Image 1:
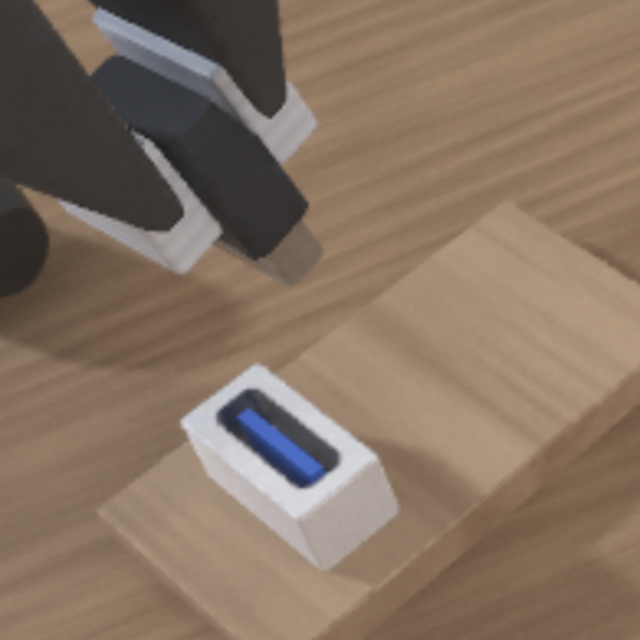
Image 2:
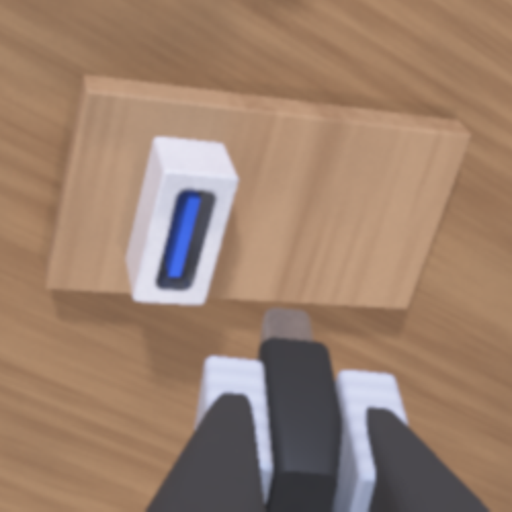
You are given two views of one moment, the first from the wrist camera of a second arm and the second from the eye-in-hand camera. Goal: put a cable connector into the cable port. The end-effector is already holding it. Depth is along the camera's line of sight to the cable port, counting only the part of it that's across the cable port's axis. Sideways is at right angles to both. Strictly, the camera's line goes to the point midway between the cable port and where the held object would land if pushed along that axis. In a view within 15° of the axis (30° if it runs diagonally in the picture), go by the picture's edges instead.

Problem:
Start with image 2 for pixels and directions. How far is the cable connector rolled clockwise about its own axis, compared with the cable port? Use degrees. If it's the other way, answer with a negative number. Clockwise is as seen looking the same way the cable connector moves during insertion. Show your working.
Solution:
Across its leading end, its midline runs from (255, 363) to (299, 368)
Matched to the cable port, that would run from (255, 362) to (299, 370)
So it's rolled about 6° counterclockwise
Answer: -6

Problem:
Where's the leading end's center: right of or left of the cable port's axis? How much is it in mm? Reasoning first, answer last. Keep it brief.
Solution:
Leading end at (277, 366), cable port at (185, 241)
Gap along the axis ≈ 27.7 mm
Pushed straight in, it lands at (231, 242)
Its miss has a component of 43.3 px right
Scale that way ≈ 6.14 px/mm
Offset = 43.3 / 6.14 = 7.1 mm
Answer: right, 7.1 mm

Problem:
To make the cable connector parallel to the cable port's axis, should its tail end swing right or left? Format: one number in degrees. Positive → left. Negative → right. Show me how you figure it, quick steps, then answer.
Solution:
Leading end at (277, 366)
20 mm back along its center line: (291, 489)
If it were straight, that would be at (325, 493)
The difference has a component of 30.9 px left
At about 8.76 px/mm, that's 30.9 / 8.76 = 3.5 mm
Its tail end leans asin(3.5 / 20) = 10° that way, so its leading end points right
Answer: -10

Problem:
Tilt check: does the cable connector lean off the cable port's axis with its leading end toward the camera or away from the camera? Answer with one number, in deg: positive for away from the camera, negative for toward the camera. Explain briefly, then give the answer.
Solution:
If it were straight, the cable connector would be seen about 47° from end-on
It's seen about 41° from end-on
Its tail end leans 47 - 41 = 6° toward the camera, so its leading end points away from the camera
Answer: 6

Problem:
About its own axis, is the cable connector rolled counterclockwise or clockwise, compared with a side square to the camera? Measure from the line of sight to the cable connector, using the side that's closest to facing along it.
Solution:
clockwise

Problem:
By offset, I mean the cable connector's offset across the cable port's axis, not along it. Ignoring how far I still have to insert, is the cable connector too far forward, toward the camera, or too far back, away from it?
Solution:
It's too far back.

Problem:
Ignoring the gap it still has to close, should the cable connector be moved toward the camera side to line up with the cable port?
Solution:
Yes

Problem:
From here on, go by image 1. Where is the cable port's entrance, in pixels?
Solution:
(277, 437)

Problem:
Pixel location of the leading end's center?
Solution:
(257, 240)

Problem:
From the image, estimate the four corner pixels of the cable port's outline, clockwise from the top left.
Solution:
(210, 416), (252, 384), (346, 459), (303, 492)

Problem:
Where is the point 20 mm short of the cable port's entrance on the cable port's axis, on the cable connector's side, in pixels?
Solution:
(225, 327)

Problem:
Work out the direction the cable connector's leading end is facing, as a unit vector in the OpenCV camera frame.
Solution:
[0.24, 0.54, 0.81]

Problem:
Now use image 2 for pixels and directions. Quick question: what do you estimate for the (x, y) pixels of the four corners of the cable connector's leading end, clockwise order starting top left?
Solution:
(265, 305), (311, 310), (288, 423), (245, 419)

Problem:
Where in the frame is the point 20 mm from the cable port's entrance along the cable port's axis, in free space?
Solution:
(210, 326)

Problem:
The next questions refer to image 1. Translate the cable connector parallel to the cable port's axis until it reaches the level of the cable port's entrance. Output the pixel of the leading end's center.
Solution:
(325, 397)

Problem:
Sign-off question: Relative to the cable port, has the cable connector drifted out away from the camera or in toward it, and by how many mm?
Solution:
Out away from the camera, 3.0 mm

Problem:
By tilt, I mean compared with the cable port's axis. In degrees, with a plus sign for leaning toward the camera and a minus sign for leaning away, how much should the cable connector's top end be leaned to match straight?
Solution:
-4°

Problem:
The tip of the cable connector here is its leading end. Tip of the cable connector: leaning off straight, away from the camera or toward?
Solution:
Away
